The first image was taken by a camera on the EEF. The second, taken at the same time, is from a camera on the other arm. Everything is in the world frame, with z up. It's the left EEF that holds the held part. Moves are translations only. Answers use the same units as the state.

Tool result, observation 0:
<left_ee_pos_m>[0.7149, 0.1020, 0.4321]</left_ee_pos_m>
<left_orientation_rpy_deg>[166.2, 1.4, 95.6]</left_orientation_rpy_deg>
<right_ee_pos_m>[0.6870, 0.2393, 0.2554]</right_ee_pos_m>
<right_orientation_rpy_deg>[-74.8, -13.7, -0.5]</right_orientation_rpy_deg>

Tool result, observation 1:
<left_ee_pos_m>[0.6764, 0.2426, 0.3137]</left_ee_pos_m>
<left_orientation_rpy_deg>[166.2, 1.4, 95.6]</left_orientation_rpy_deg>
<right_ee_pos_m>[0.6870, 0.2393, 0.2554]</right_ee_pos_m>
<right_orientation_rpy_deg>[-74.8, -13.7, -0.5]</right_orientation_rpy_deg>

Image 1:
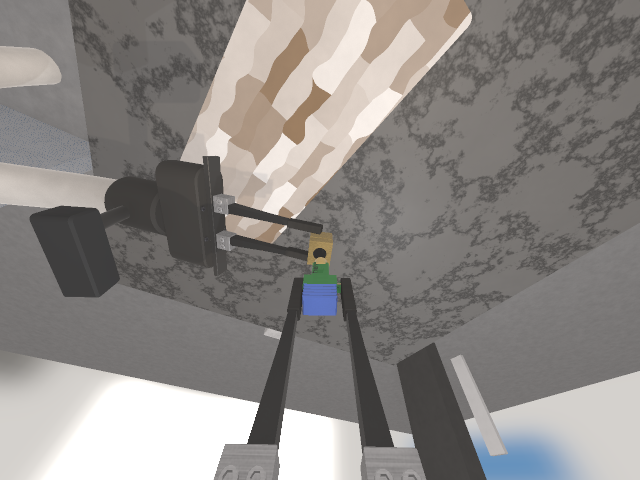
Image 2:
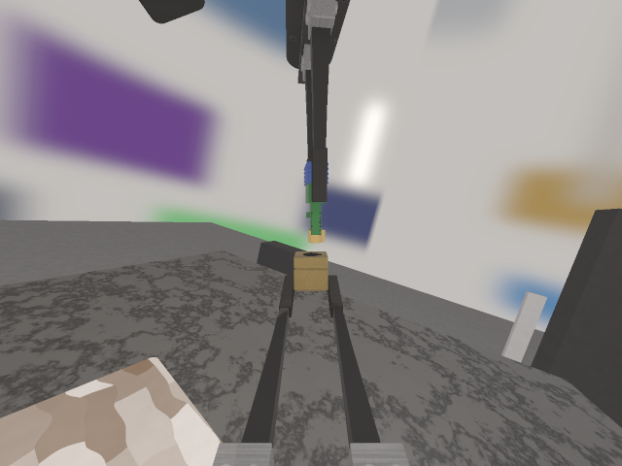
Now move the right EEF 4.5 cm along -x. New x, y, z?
[0.6420, 0.2393, 0.2554]
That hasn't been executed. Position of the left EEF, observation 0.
[0.7149, 0.1020, 0.4321]
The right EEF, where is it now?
[0.6870, 0.2393, 0.2554]
